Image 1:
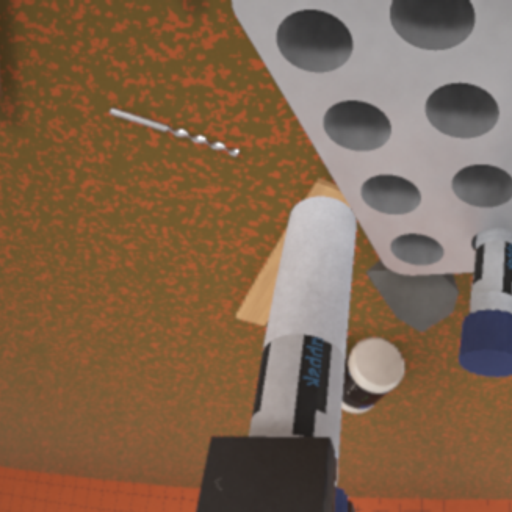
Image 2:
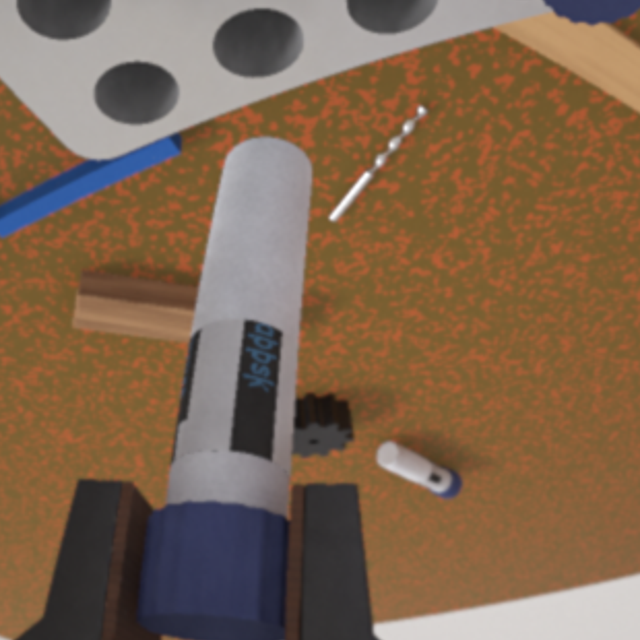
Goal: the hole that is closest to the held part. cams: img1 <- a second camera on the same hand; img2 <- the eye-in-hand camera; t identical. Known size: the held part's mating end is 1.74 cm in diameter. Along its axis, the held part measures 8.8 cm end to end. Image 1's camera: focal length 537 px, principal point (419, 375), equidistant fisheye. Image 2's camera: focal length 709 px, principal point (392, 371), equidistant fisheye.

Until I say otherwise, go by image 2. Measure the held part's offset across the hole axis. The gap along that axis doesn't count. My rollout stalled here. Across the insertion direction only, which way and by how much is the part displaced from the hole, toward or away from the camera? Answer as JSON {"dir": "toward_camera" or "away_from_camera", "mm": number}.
{"dir": "away_from_camera", "mm": 1.5}
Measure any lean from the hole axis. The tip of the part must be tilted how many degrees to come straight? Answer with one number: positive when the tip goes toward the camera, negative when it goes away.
+7°
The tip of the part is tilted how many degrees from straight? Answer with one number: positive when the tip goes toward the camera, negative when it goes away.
-7°
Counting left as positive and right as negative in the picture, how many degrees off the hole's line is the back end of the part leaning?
10°
